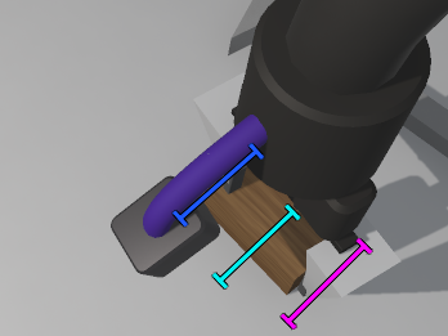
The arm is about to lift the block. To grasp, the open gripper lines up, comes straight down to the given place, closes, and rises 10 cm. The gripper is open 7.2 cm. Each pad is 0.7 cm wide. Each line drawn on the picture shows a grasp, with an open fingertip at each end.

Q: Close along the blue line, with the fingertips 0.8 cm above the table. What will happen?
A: It's held firmly, and lifts cleanly.
